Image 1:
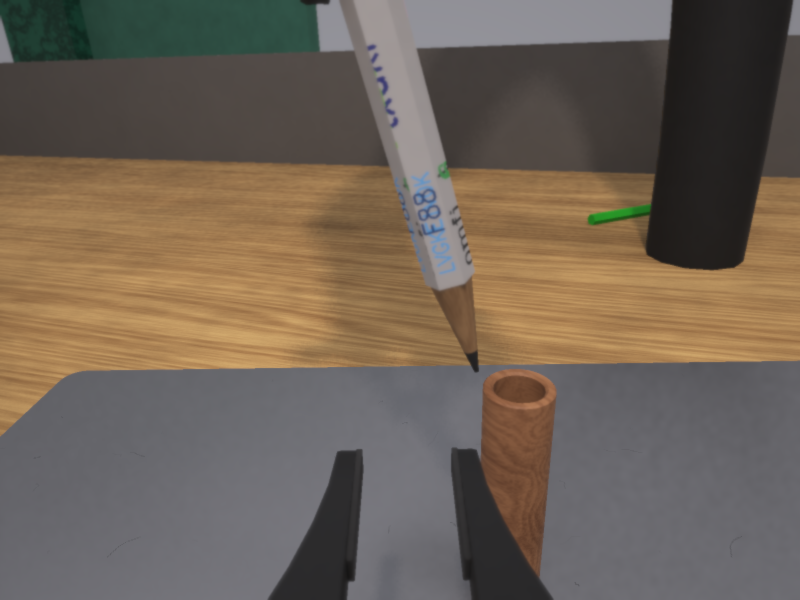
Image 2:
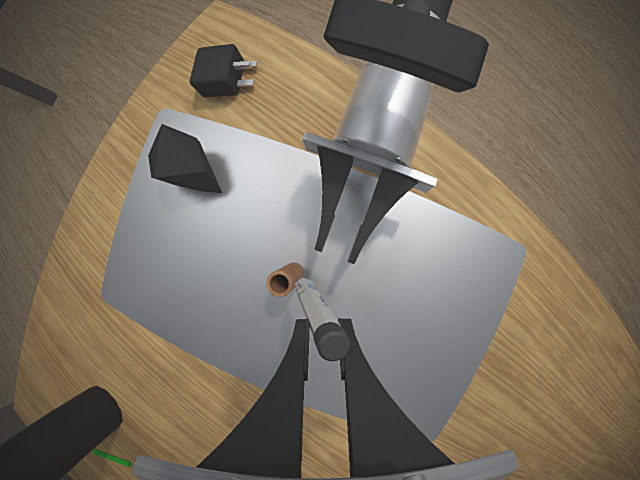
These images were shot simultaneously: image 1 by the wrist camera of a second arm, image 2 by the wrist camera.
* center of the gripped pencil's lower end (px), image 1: (476, 371)
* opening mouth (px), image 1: (519, 386)
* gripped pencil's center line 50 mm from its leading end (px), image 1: (416, 158)
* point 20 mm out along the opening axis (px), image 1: (523, 316)
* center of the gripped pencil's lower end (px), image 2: (299, 277)
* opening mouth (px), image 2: (279, 284)
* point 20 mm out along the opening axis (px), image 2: (272, 289)
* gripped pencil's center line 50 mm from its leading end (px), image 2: (310, 299)
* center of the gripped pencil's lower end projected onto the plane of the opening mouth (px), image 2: (301, 275)
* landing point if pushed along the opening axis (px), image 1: (475, 415)
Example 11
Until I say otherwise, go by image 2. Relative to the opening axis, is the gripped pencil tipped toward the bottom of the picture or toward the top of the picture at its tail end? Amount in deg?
down, 5°
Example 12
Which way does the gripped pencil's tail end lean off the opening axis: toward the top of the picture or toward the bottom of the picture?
down
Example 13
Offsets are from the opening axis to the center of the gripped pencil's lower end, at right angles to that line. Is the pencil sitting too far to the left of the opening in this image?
No
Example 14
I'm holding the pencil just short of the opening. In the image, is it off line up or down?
up
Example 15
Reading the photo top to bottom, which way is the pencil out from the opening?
Toward the top
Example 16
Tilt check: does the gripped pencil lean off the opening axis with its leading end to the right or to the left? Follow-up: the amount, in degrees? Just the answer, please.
left, 14°
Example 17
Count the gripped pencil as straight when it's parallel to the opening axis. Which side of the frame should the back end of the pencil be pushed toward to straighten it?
Left
